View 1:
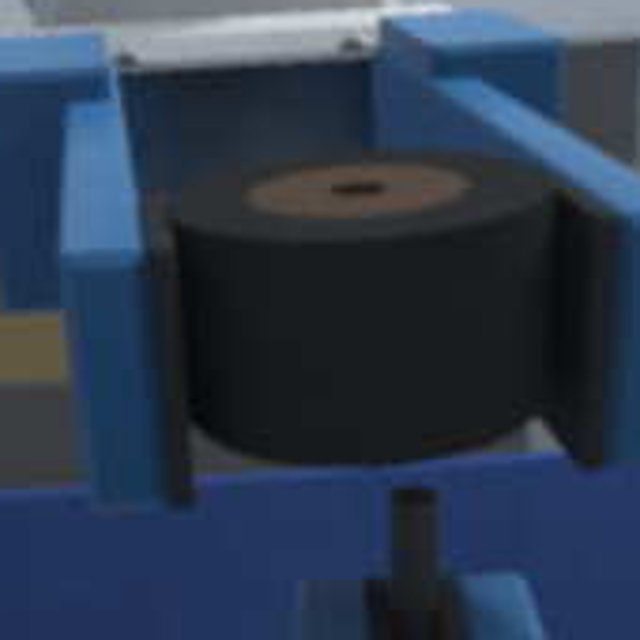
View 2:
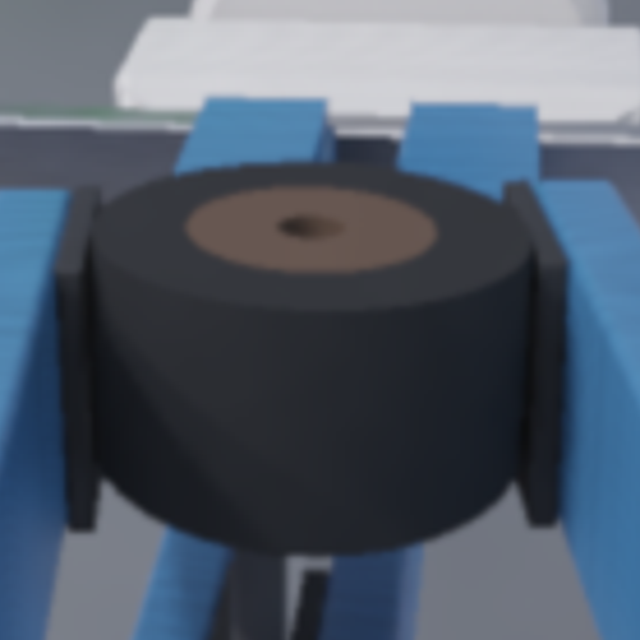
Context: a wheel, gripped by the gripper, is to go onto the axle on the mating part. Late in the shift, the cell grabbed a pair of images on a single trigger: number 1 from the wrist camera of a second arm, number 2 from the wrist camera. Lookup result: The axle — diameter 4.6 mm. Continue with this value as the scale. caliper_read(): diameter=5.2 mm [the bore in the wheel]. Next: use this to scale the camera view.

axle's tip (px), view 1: (413, 495)
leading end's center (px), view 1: (366, 401)
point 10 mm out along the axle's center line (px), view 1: (413, 393)
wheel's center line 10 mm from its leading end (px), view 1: (361, 293)
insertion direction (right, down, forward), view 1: [0.04, 0.88, 0.47]
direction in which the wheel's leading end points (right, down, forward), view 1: [0.07, 0.88, 0.47]
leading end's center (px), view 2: (305, 455)
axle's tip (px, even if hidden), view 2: (259, 532)
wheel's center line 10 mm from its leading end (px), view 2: (308, 338)
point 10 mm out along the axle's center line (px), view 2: (257, 421)
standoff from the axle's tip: 8.5 mm
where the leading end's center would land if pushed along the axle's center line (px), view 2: (305, 550)
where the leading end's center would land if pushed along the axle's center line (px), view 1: (368, 486)
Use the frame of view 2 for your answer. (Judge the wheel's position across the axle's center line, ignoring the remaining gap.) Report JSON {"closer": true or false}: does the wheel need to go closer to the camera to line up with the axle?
{"closer": false}
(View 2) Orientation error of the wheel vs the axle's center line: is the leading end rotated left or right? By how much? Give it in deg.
1.5° left
